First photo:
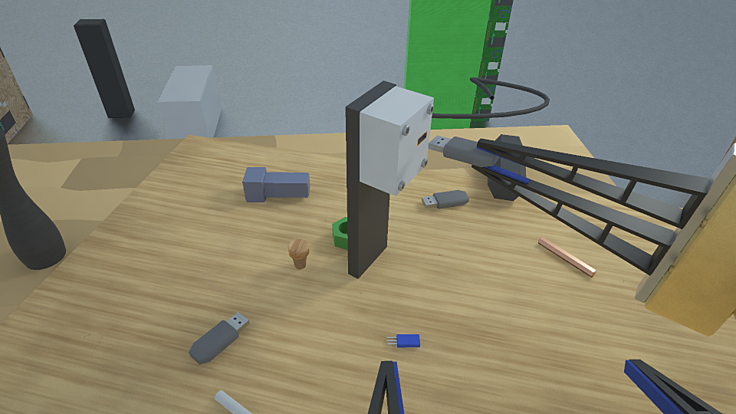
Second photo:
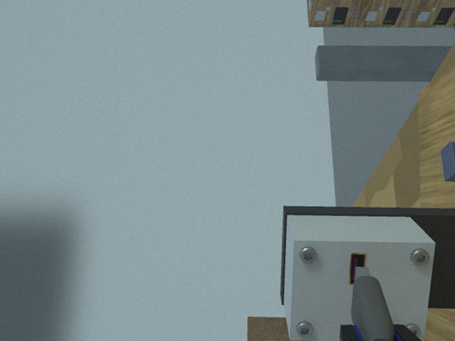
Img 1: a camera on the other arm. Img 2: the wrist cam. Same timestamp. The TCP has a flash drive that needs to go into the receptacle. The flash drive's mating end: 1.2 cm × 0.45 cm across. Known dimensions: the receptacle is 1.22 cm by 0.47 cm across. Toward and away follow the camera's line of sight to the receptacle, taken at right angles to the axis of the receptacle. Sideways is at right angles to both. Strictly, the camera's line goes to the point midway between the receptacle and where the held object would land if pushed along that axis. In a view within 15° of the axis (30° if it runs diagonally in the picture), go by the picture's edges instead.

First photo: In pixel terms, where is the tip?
(432, 142)
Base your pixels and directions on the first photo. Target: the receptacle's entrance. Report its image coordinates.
(422, 138)
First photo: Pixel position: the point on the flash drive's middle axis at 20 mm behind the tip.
(460, 149)
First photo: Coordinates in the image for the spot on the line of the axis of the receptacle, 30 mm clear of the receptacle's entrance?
(463, 152)
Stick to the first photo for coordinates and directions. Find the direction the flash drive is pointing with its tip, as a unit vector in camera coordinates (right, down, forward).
[-0.82, -0.30, 0.50]
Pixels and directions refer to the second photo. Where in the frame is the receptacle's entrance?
(357, 269)
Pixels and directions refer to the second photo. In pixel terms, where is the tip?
(360, 281)
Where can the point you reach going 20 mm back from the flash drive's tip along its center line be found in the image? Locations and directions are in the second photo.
(368, 311)
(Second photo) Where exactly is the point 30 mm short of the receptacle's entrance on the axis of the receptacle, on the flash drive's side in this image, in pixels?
(378, 310)
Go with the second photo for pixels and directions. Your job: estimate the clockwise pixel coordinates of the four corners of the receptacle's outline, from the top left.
(352, 254), (364, 254), (362, 284), (350, 283)
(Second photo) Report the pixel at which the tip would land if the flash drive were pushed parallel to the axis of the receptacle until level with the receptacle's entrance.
(355, 271)
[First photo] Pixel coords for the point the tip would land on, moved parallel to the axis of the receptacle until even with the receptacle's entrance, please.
(421, 138)
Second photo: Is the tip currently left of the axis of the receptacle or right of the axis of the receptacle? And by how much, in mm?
1.0 mm left
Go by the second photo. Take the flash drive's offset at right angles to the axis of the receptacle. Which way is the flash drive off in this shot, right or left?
It's off to the left.
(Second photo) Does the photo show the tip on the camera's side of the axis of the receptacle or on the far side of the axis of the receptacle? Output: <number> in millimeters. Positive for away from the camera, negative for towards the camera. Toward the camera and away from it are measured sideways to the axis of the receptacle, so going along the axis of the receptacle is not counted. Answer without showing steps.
0.5
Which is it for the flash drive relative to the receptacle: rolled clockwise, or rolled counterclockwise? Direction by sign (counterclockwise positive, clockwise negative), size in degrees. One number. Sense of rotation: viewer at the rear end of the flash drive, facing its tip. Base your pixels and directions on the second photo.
0
